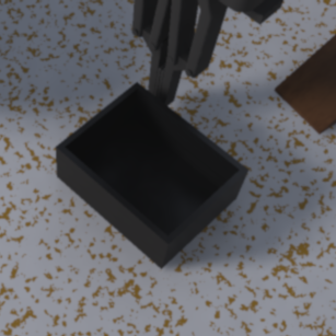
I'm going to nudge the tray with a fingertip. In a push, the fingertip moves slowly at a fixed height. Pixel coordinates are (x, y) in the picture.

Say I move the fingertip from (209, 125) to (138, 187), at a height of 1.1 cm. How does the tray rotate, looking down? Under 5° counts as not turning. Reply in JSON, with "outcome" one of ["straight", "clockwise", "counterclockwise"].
{"outcome": "straight"}
